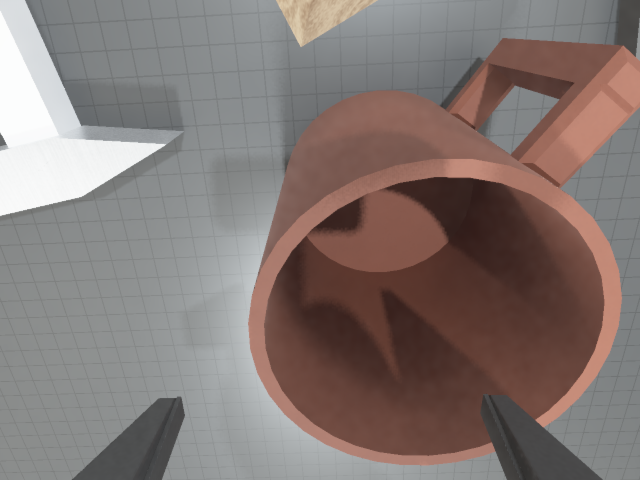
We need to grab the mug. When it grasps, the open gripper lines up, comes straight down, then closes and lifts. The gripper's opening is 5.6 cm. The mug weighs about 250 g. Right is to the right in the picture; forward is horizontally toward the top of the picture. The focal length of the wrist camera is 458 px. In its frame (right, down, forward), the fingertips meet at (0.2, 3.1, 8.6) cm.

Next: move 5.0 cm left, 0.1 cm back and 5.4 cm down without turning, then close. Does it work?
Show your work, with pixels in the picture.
Open fingertips: (67, 270) and (255, 267)
Their height above the table: 6.5 cm
Way in: a finger hits the mug at (250, 334).
Answer: No.

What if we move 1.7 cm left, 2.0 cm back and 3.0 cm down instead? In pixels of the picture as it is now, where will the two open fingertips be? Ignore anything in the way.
(161, 377) and (371, 375)

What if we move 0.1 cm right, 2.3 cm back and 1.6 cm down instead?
(216, 429) and (449, 427)
